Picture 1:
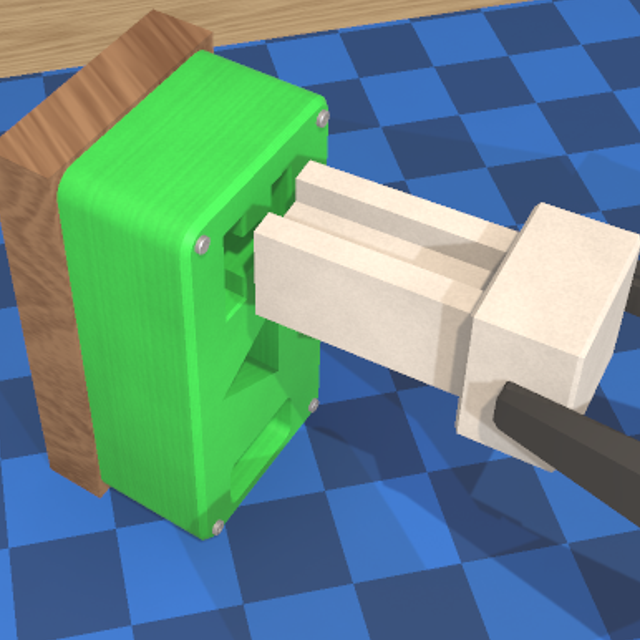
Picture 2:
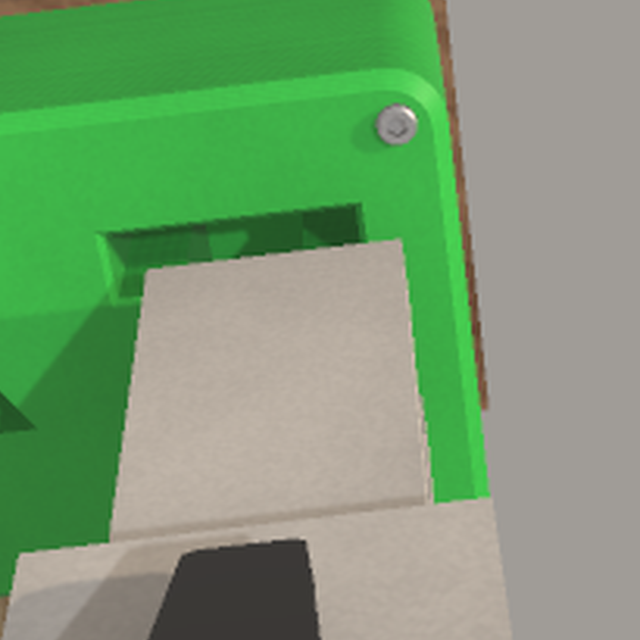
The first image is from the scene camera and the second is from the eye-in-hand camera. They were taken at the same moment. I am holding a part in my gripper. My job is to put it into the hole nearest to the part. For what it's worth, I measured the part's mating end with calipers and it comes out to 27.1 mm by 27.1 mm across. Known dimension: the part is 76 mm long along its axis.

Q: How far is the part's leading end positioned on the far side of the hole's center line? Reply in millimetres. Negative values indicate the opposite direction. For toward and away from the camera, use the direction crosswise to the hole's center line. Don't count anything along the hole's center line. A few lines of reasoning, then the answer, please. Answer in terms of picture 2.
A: Picture 2: tip at (293, 361), hole at (249, 335)
Picture 1: tip at (282, 237), hole at (259, 243)
Let g be the gap along the axis, d the offset away from picture 2's camera, and s the offset to the right in picture 2
s ≈ 5.0 mm
In picture 2 it looks 2.3 mm out along the axis: 0.47 g + 0.88 d - 0.02 s = 2.3
In picture 1 it looks 4.5 mm out along the axis: 0.92 g + 0.31 d - 0.24 s = 4.5
Solving: g = 6.4 mm, d = -0.7 mm
Answer: -0.7
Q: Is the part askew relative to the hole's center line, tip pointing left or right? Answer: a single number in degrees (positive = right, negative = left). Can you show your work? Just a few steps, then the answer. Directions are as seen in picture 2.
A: Tip at (293, 361)
20 mm back along its center line: (292, 469)
If it were straight, that would be at (288, 457)
The difference has a component of 4.7 px right
At about 9.99 px/mm, that's 4.7 / 9.99 = 0.5 mm
Its rear end leans asin(0.5 / 20) = 1° that way, so its tip points left
Answer: -1
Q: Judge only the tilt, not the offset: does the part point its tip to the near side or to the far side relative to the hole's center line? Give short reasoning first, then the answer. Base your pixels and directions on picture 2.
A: If it were straight, the part would be seen about 29° from end-on
It's seen about 33° from end-on
Its rear end leans 33 - 29 = 4° to the far side, so its tip points to the near side
Answer: near side
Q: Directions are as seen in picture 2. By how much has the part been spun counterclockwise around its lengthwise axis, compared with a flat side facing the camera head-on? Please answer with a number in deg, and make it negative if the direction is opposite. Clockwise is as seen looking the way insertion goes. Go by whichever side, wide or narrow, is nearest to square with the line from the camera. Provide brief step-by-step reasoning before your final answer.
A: Across its tip, its midline runs from (170, 376) to (415, 346)
Square to the camera, that would run from (168, 360) to (416, 362)
So it's rolled about 9° counterclockwise
Answer: 9
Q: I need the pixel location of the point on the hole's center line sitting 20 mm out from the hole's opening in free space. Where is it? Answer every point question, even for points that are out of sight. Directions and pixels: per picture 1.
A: (331, 276)
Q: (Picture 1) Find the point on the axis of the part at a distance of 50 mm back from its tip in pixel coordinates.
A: (485, 313)
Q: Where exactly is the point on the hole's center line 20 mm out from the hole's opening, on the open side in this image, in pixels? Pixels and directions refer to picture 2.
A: (241, 426)
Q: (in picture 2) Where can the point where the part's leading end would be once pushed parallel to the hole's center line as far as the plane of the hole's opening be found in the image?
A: (294, 334)
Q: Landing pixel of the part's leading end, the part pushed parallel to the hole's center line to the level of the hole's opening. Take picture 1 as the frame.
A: (259, 227)
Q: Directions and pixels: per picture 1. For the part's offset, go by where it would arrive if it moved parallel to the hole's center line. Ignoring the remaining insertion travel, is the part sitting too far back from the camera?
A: No.
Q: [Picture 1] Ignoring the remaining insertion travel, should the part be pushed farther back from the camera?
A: Yes.
